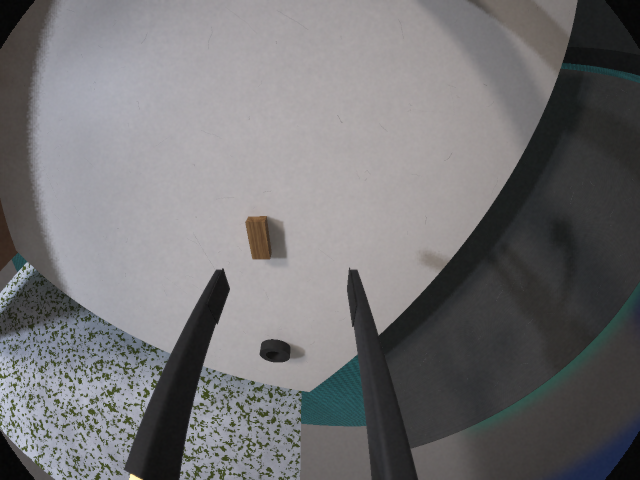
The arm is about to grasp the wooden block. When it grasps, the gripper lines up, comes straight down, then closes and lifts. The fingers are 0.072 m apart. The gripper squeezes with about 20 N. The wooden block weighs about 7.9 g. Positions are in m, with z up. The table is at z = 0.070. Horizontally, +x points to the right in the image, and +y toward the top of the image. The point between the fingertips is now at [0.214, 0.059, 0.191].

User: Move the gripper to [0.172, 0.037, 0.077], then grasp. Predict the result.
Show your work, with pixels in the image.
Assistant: Open fingertips: [227, 222] and [292, 220]
Their height above the table: 0.007 m
Way in: clear.
The fingers overlap it by 0.006 m from their tips.
Width at the pads: 0.020 m
Once gripped, the pads press on it head-on.
Weight: about 7.9 g
Center of mass: [259, 238], 0.020 m horizontally from the middle of where it's gripped
The pads can hold that.
Answer: It's held firmly, and lifts cleanly.
